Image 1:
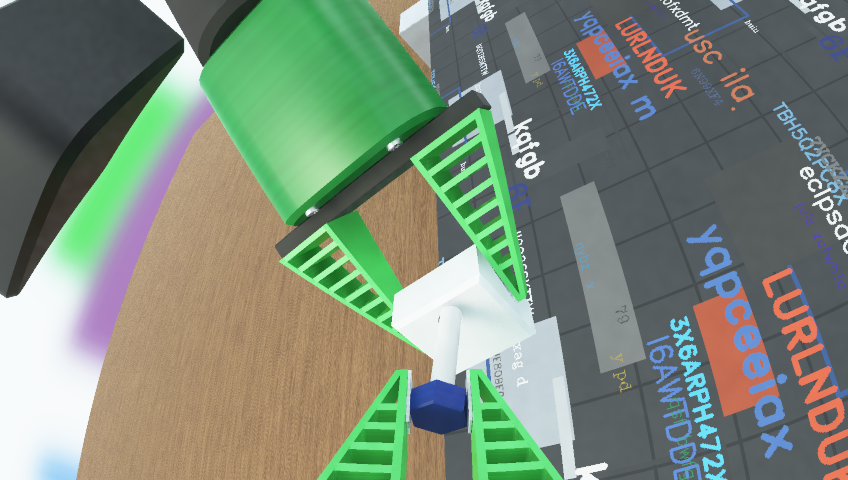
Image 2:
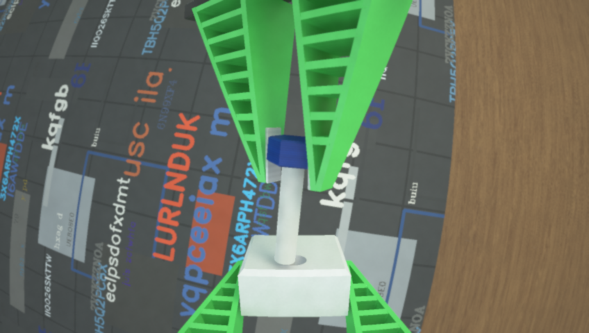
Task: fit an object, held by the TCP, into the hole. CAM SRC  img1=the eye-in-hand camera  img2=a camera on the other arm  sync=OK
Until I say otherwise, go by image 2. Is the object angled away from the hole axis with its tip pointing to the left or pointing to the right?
left

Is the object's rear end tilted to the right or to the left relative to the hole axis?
right

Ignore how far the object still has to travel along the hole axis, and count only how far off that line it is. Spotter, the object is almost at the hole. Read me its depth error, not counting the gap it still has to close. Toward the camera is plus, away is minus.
+3.6 mm

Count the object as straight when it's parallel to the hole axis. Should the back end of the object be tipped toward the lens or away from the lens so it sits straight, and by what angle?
Away from the lens, 3.8°

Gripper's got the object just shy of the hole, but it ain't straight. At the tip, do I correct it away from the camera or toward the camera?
Toward

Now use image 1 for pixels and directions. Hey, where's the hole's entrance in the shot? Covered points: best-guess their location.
[450, 320]

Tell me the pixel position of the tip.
[451, 313]

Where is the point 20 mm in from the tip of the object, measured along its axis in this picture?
[444, 366]

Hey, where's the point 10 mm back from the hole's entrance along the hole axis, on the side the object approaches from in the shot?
[451, 345]

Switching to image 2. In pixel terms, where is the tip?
[284, 259]

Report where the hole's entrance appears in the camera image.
[294, 260]

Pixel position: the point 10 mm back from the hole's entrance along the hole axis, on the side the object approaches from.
[294, 230]

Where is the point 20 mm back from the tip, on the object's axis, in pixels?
[290, 196]

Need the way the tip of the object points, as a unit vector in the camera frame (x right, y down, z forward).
[-0.09, 0.97, 0.21]

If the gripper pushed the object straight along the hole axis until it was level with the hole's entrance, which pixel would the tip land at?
[284, 265]

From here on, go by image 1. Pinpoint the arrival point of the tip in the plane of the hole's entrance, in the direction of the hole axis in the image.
[451, 309]
